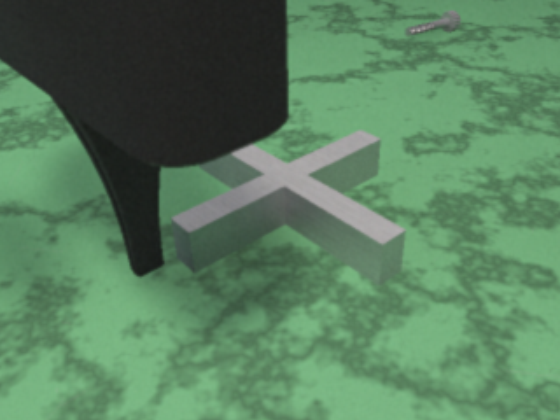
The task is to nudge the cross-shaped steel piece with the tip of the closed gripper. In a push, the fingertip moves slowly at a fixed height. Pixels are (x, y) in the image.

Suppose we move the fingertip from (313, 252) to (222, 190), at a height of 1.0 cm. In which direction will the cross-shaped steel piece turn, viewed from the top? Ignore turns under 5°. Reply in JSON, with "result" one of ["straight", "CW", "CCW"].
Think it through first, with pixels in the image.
In the image, it goes mostly left.
The center of mass is at (286, 193).
The push's line passes below the center of mass.
Pushing left, below the center of mass, turns it clockwise.
Answer: {"result": "CW"}
